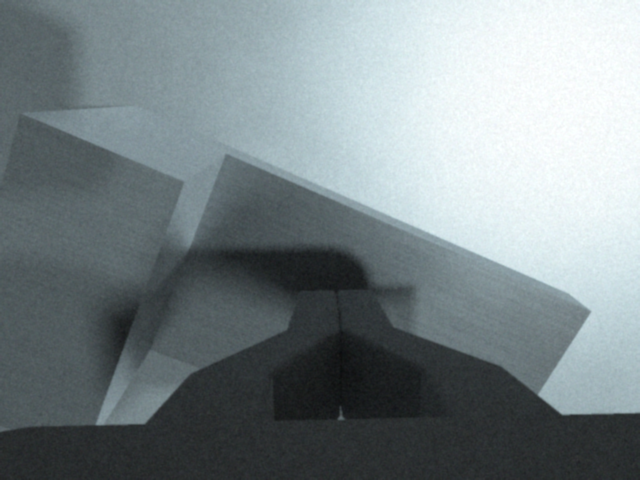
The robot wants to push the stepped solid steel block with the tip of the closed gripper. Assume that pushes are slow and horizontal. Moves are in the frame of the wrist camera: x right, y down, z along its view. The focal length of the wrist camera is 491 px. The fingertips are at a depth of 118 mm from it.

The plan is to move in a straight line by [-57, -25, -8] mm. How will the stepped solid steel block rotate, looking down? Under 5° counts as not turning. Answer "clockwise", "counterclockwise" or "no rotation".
no rotation

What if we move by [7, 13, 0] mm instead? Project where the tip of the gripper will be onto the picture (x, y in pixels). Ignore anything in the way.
[365, 384]
